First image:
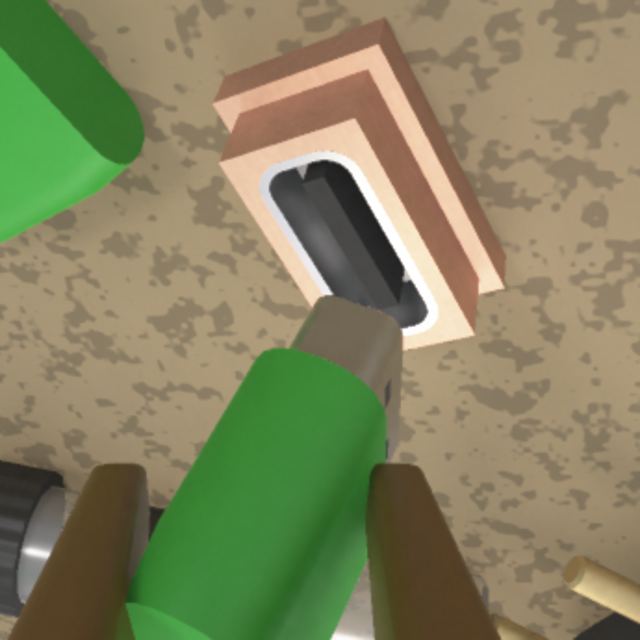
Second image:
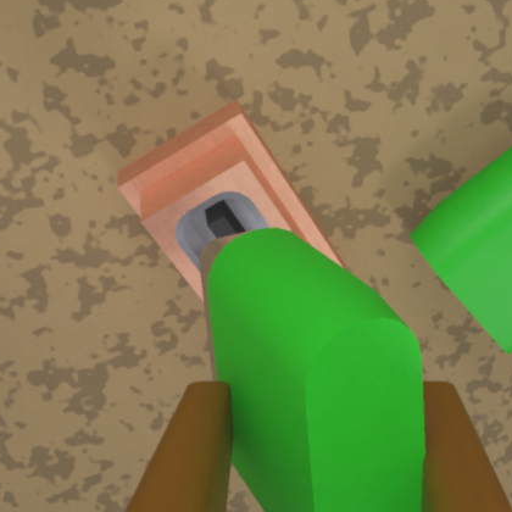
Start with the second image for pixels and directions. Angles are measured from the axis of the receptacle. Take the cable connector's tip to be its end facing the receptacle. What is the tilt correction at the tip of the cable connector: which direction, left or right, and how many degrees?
Right, 16°
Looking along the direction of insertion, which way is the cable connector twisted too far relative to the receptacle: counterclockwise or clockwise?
clockwise
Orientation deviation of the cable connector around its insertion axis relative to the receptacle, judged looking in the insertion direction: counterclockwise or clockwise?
clockwise
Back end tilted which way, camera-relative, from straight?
Toward the camera.
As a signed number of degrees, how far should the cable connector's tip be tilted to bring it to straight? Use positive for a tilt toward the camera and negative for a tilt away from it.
+7°
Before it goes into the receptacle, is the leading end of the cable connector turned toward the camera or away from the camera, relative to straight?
away
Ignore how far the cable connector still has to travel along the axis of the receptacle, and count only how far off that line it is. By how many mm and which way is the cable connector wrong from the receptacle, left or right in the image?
2.6 mm left
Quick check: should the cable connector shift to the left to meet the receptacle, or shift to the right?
It should shift to the right.
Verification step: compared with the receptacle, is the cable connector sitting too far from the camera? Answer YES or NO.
NO
